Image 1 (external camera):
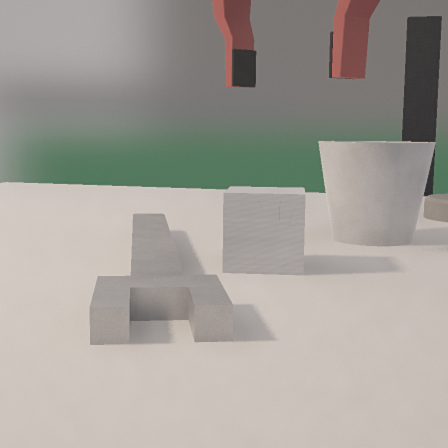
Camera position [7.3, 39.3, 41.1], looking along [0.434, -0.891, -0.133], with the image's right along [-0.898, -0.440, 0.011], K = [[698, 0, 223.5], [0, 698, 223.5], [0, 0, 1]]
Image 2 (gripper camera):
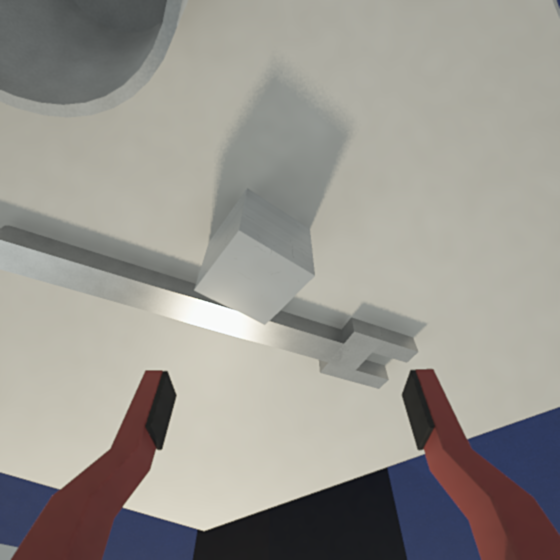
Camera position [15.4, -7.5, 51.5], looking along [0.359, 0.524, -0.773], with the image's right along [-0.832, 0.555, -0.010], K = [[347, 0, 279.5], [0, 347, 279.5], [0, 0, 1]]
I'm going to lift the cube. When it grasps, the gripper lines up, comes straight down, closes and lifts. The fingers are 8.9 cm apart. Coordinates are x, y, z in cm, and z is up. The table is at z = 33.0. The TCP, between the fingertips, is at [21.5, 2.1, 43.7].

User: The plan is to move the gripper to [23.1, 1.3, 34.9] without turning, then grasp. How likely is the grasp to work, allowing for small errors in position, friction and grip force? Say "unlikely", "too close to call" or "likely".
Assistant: likely

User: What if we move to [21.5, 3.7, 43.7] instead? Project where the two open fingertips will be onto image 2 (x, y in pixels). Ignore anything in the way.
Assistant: [200, 401] and [419, 400]

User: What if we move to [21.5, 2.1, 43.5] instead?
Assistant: [174, 378] and [403, 377]

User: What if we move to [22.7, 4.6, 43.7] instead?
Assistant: [194, 418] and [401, 418]

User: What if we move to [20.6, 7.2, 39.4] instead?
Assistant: [271, 355] and [435, 354]
